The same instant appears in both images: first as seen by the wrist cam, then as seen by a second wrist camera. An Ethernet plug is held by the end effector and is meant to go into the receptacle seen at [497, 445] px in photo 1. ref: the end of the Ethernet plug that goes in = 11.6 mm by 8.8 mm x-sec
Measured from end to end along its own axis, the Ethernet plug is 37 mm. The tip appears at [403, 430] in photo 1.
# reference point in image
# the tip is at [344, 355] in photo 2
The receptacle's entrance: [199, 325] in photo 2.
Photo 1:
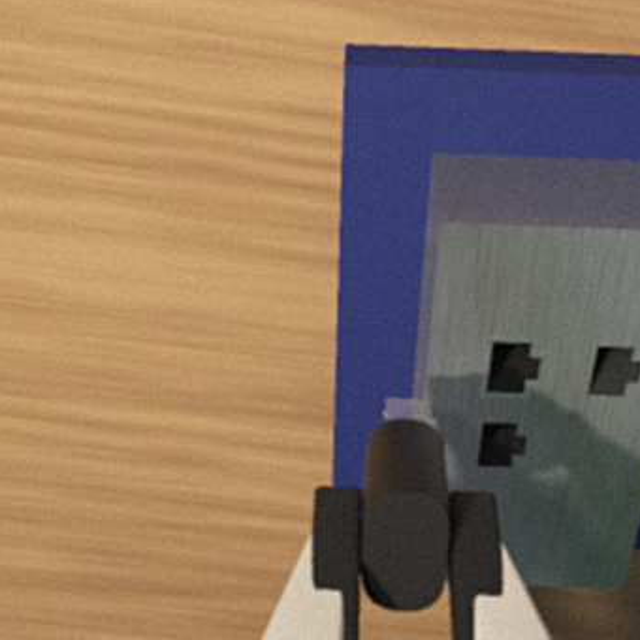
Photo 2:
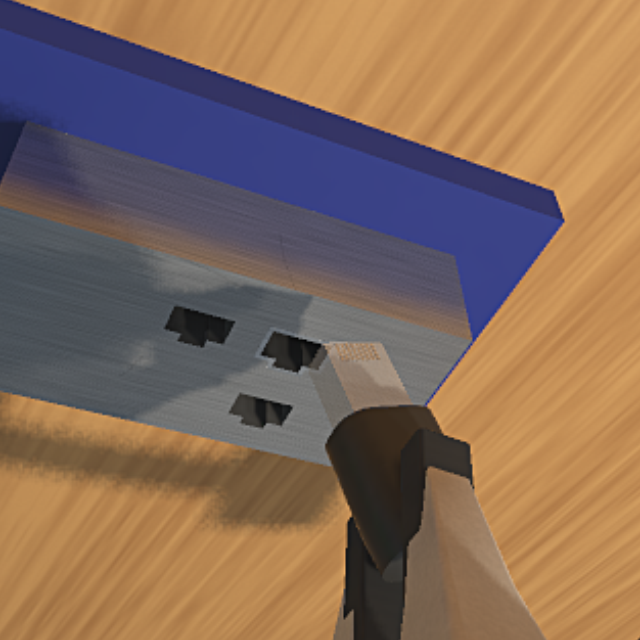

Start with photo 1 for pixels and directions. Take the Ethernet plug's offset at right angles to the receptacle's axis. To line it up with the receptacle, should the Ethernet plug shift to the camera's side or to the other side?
the other side
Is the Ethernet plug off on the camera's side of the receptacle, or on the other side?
the camera's side
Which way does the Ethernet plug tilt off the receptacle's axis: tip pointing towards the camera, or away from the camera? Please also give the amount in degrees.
Away, 19°
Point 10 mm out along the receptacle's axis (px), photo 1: [503, 484]
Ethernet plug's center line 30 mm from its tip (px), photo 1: [404, 524]
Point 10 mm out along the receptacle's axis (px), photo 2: [195, 365]
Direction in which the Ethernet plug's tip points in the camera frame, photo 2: [-0.37, -0.64, 0.67]
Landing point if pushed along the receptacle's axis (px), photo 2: [340, 282]
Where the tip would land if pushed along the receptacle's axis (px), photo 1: [401, 361]
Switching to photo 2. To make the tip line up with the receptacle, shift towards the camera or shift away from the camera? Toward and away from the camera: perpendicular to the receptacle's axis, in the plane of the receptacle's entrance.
Away
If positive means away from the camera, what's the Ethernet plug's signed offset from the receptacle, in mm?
-12 mm
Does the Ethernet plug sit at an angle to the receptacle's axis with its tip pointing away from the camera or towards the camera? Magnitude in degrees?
Towards, 5°
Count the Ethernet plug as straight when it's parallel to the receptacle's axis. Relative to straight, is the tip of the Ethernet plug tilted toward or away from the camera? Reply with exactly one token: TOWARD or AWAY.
TOWARD
